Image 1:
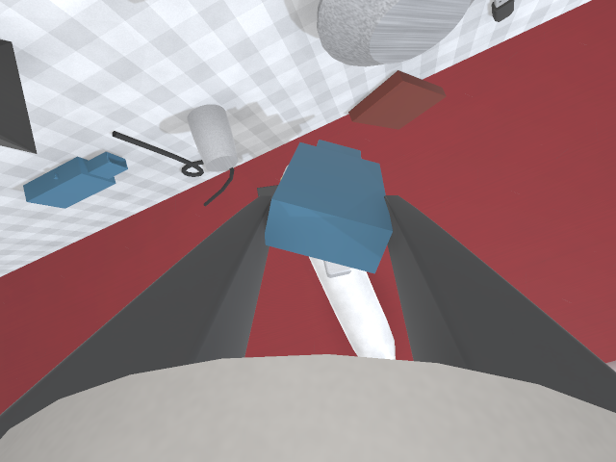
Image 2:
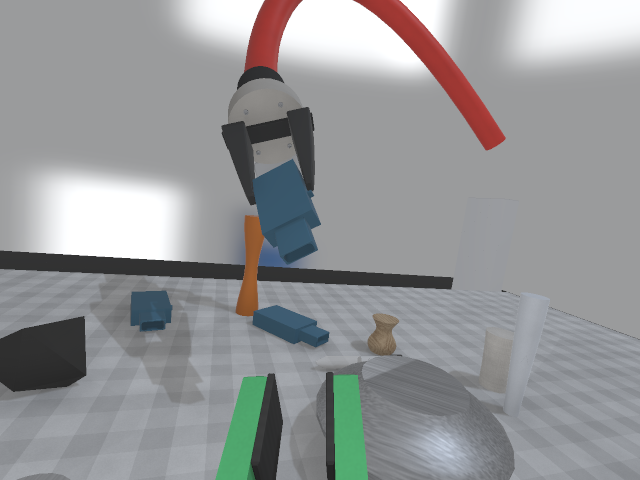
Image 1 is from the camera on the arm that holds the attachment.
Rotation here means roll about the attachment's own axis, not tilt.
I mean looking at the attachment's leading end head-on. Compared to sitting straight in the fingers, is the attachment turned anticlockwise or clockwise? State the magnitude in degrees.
15 deg anticlockwise

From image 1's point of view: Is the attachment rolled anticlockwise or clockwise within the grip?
clockwise
